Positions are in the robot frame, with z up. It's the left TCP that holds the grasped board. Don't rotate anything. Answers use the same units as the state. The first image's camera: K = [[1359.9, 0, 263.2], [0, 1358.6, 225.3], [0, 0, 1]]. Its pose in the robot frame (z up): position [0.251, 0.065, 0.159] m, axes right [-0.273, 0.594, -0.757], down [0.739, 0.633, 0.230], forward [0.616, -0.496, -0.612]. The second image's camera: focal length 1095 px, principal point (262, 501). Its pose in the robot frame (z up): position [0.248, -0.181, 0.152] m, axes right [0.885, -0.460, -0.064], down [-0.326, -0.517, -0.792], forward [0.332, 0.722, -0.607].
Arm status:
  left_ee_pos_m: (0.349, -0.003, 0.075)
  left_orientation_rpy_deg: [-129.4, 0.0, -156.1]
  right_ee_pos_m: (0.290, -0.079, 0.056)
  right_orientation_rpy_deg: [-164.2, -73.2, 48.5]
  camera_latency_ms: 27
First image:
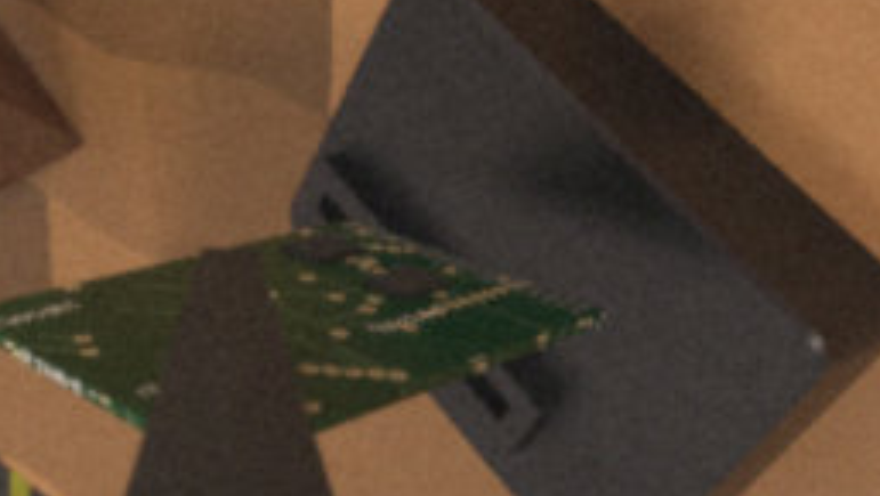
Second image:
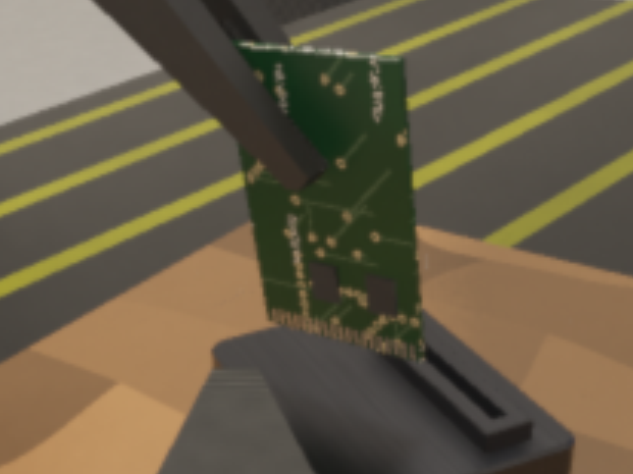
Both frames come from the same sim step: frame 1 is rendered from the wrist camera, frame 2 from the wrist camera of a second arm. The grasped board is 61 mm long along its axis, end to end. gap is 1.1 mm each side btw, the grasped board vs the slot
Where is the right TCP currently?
(0.290, -0.079, 0.056)

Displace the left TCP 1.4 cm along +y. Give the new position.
(0.349, 0.011, 0.075)
